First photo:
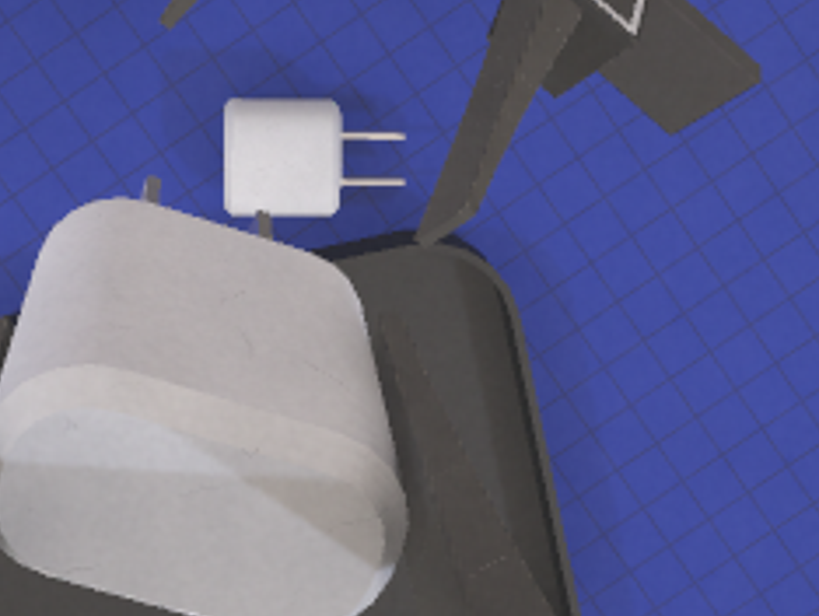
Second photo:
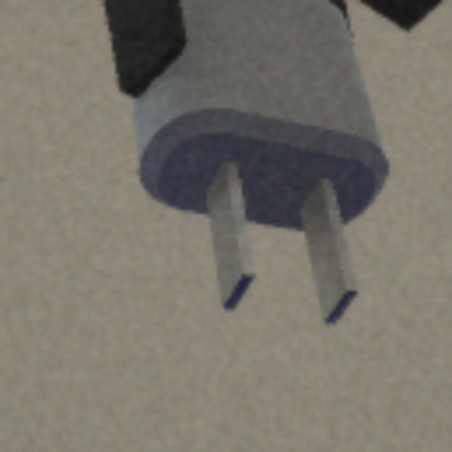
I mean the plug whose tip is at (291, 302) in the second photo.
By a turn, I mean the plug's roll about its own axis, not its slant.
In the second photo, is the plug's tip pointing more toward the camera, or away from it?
toward

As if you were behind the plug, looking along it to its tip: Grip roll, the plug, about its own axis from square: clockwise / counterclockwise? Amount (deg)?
clockwise, 19°

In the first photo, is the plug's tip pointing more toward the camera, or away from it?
away
